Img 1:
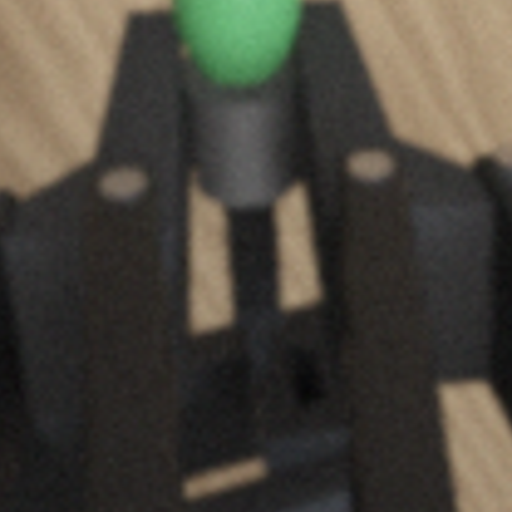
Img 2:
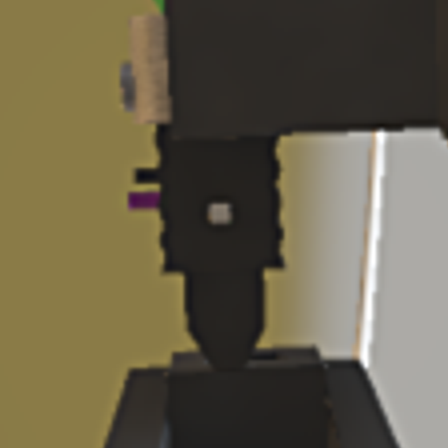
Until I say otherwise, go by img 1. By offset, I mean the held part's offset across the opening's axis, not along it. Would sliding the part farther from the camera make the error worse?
Yes
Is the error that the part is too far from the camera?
Yes
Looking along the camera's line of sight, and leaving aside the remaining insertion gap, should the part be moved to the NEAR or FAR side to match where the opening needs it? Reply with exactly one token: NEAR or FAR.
NEAR
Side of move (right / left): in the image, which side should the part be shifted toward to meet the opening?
Right
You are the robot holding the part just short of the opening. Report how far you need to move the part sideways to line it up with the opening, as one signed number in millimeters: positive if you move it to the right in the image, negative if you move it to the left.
+6.7 mm
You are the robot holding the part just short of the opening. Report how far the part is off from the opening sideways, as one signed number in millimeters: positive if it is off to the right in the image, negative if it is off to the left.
-6.7 mm
